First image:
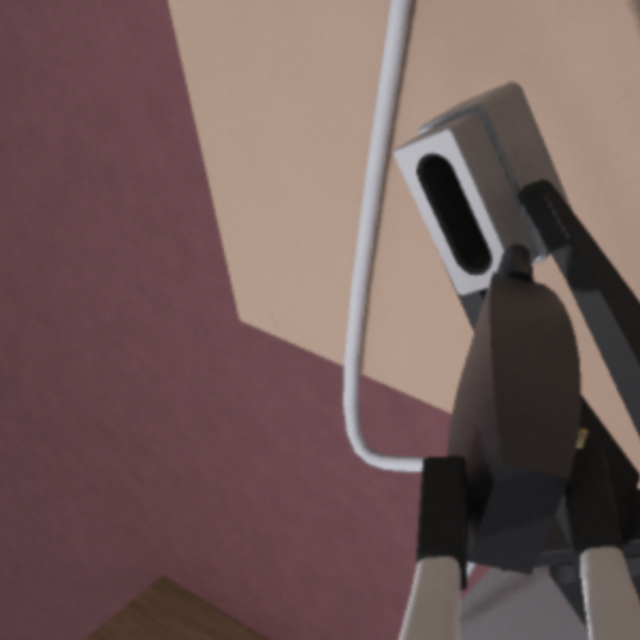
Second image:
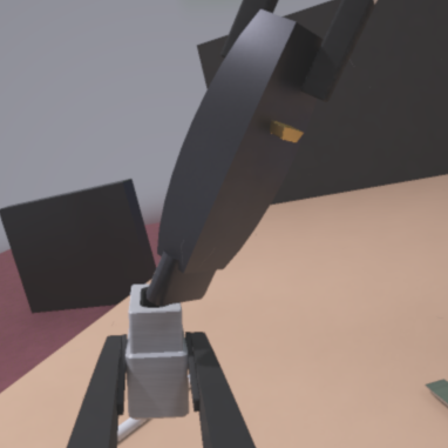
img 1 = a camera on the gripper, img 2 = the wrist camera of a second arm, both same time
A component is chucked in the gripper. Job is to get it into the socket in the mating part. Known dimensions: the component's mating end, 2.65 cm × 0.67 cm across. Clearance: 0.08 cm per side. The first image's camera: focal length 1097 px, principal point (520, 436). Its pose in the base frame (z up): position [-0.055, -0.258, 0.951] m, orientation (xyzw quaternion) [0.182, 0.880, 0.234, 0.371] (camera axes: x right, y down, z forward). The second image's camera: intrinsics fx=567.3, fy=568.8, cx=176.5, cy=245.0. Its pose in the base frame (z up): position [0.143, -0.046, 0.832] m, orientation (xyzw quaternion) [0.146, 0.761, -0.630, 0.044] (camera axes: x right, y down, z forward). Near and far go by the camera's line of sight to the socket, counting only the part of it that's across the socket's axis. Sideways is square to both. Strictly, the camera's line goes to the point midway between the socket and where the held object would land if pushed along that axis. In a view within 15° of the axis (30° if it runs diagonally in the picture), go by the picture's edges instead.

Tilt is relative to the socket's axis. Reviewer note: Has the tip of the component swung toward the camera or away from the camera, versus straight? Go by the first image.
The tip has swung 19° away from the camera.

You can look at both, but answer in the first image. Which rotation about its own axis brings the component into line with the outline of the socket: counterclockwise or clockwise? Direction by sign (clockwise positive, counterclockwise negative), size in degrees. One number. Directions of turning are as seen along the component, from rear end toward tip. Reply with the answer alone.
-42

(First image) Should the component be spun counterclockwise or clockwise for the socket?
Counterclockwise

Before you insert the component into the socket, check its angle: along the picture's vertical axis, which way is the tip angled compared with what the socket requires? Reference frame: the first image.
Up

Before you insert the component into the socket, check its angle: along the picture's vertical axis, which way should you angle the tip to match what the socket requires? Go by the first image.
Down

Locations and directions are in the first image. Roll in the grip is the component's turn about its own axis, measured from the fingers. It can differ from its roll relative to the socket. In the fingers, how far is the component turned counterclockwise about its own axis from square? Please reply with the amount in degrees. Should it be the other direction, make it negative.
-19
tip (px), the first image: (504, 294)
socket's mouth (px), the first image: (454, 215)
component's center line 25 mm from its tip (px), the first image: (507, 346)
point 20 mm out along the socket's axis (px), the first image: (412, 247)
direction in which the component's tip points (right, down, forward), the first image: [-0.04, -0.54, 0.84]
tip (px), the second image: (175, 296)
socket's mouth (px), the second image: (154, 296)
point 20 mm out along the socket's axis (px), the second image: (152, 239)
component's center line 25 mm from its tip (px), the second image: (206, 226)
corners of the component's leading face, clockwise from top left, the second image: (142, 295), (191, 288), (205, 298), (156, 306)
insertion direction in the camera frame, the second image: [0.03, 0.99, 0.17]
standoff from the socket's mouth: 0.5 cm
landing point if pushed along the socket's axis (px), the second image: (175, 311)
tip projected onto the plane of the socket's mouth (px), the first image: (512, 286)
